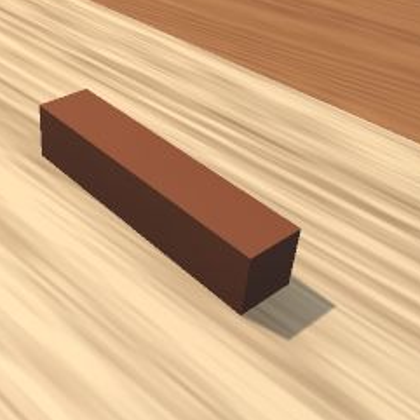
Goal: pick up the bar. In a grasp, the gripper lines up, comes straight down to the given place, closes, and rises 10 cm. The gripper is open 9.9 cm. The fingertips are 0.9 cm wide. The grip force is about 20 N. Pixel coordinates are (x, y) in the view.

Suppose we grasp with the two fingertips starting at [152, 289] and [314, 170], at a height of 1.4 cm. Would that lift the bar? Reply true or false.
true
